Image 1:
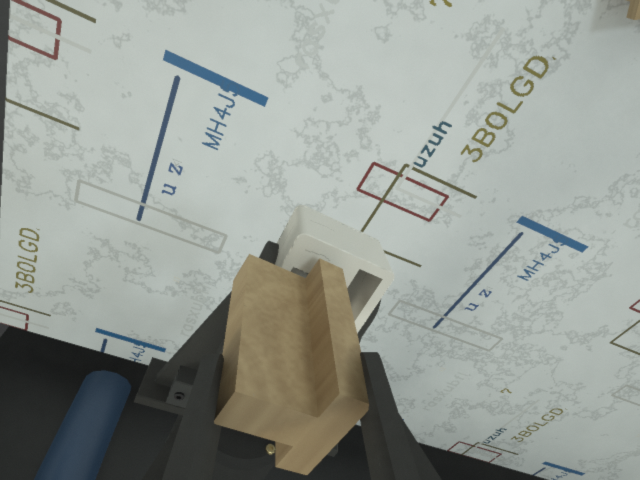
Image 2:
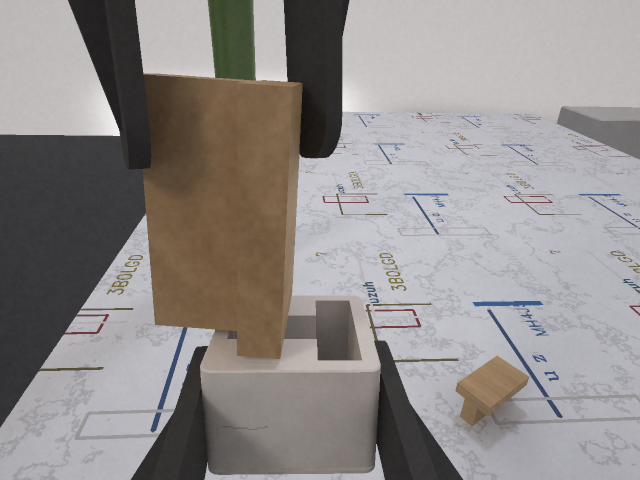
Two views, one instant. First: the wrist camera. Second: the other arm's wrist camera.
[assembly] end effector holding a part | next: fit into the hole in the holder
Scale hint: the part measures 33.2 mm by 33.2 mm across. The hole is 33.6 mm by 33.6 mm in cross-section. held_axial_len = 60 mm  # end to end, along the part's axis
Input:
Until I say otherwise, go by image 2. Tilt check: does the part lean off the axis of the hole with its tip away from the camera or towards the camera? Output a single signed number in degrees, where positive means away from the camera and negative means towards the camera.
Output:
5

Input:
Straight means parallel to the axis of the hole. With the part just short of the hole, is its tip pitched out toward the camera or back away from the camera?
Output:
Back away from the camera

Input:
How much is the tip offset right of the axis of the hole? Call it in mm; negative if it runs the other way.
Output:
-18.1

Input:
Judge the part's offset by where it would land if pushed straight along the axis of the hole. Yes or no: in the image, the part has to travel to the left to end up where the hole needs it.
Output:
No

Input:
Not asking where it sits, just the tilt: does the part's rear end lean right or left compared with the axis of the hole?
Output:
right

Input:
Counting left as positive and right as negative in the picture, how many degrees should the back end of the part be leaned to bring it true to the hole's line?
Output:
3°

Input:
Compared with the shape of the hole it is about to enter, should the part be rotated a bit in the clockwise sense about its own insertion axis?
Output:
No

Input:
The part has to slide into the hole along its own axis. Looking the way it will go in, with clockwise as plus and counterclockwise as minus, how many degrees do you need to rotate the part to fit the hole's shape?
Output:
-3°
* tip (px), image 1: (281, 284)
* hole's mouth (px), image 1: (324, 296)
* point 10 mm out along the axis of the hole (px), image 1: (326, 311)
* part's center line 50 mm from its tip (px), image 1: (283, 393)
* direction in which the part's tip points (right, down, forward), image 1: [-0.08, -0.52, 0.85]
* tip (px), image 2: (225, 316)
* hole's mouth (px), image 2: (293, 326)
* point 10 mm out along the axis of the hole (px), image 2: (293, 292)
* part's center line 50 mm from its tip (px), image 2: (223, 125)
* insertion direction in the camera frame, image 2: [-0.01, 0.96, 0.29]
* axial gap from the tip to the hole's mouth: 3.2 mm
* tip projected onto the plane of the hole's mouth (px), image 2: (226, 327)
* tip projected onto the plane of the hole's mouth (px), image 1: (281, 279)
